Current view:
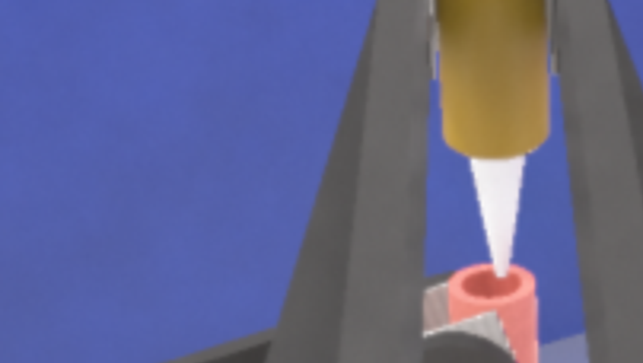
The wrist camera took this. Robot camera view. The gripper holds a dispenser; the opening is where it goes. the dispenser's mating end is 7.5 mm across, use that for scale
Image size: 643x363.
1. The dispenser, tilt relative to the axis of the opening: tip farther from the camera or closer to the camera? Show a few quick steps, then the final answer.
If it were straight, the dispenser would be seen about 63° from end-on
It's seen about 54° from end-on
Its tail end leans 63 - 54 = 9° closer to the camera, so its tip points farther from the camera
So: Farther
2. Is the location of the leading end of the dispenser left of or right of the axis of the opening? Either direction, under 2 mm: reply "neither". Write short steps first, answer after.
Tip at (502, 274), opening at (491, 283)
Gap along the axis ≈ 0.2 mm
Pushed straight in, it lands at (502, 275)
Its miss has a component of 10.9 px right
Scale that way ≈ 7.77 px/mm
Offset = 10.9 / 7.77 = 1.4 mm
So: neither
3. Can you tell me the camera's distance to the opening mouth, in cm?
19.4 cm
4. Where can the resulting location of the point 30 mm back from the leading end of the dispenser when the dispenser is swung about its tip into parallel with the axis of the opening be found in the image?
(492, 53)
